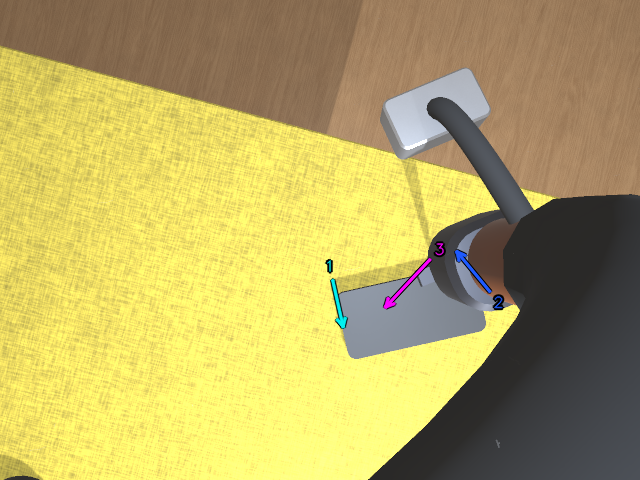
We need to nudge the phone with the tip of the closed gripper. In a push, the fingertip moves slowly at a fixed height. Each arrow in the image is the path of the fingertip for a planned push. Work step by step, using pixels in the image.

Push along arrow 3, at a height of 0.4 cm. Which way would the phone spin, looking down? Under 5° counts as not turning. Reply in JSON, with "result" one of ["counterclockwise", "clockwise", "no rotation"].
Center of mass: (410, 311)
Path: (429, 259) to (385, 306)
Looking along the push, its line passes 2.1 cm right of the center of mass.
Pushing on the right turns it counterclockwise.
Answer: {"result": "counterclockwise"}
